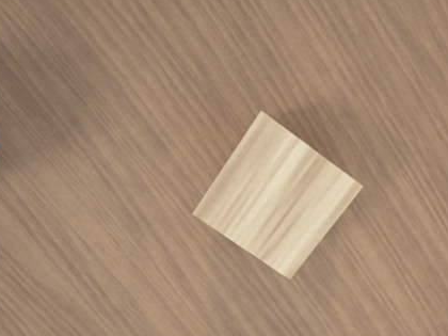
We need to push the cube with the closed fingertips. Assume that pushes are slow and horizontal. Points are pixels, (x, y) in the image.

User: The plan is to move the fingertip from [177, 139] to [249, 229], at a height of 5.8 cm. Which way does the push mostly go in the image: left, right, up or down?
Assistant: down

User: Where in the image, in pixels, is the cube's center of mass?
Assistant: [277, 190]

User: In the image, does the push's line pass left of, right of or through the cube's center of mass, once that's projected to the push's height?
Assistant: Left of it

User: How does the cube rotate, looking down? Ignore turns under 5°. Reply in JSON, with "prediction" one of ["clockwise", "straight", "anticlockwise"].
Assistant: {"prediction": "anticlockwise"}
